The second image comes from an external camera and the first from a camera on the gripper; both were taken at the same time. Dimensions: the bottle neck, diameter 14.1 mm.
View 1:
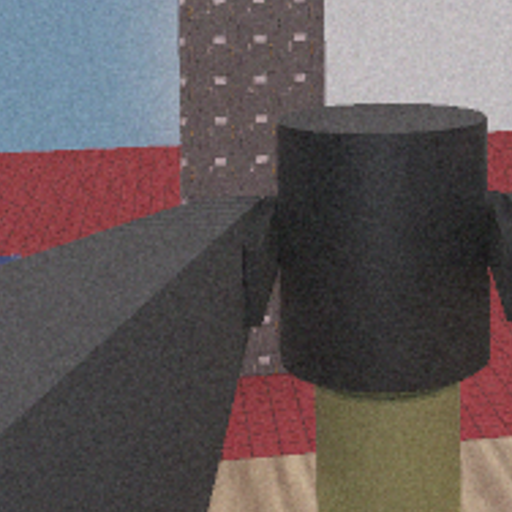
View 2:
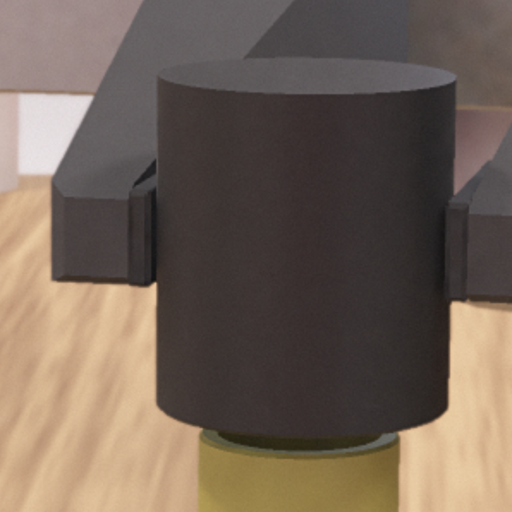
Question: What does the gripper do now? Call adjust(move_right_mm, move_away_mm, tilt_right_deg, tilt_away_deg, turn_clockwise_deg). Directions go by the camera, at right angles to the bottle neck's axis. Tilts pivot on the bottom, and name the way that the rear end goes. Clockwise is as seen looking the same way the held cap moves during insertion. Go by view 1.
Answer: adjust(0.1, 0.2, 0, 0, 0)
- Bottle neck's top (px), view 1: [387, 374]
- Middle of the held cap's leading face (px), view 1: [385, 356]
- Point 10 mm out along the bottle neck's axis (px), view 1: [385, 271]
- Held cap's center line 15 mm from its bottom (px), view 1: [382, 202]
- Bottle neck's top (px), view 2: [299, 432]
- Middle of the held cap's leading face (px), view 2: [302, 406]
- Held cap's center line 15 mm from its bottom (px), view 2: [305, 194]
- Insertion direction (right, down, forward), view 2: [-0.01, 0.98, 0.21]
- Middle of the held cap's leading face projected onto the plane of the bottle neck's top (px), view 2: [301, 431]
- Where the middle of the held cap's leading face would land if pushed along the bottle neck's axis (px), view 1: [385, 375]
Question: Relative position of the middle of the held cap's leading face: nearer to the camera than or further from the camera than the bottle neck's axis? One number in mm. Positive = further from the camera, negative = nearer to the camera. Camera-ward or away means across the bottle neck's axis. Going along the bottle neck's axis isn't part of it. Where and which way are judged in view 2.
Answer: 0
